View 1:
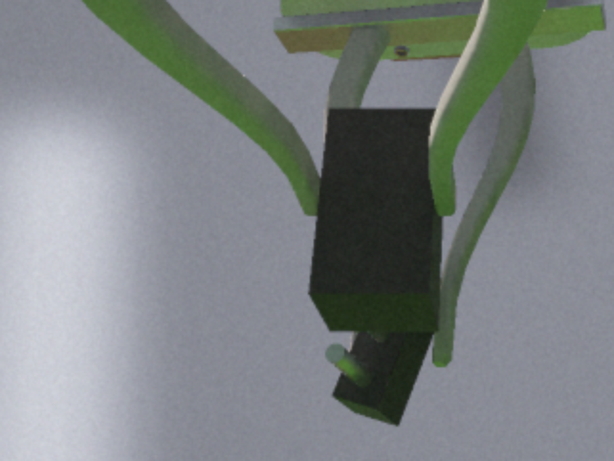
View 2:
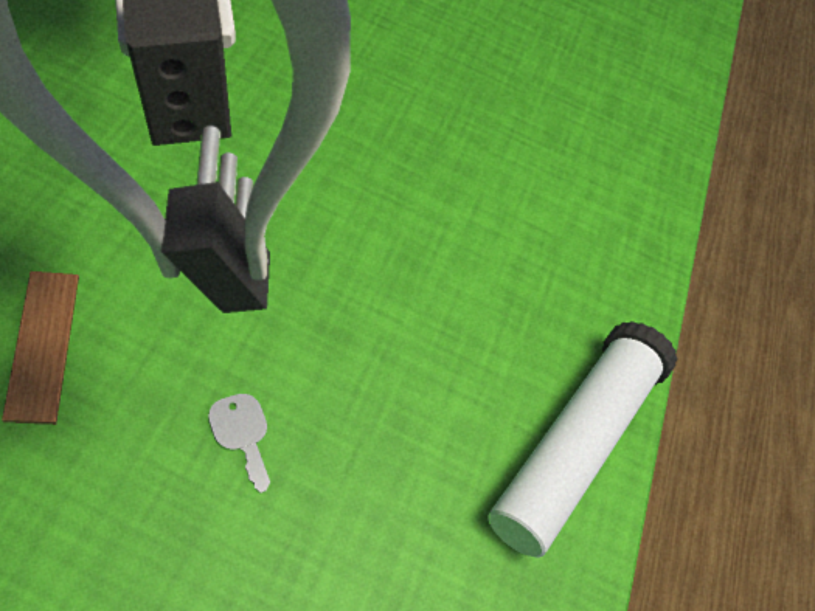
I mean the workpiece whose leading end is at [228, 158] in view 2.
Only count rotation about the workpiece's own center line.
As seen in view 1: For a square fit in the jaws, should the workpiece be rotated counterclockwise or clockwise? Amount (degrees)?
counterclockwise, 16°
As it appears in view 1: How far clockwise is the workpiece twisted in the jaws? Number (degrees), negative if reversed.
+16
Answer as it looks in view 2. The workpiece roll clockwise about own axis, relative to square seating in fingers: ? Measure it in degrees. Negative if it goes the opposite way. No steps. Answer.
-16
